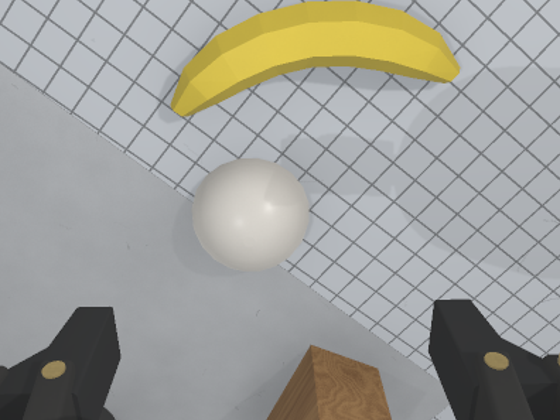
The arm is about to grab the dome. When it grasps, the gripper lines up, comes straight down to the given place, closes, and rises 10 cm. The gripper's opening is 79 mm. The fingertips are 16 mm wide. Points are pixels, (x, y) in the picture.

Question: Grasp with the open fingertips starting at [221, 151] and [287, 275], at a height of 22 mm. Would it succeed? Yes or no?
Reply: No
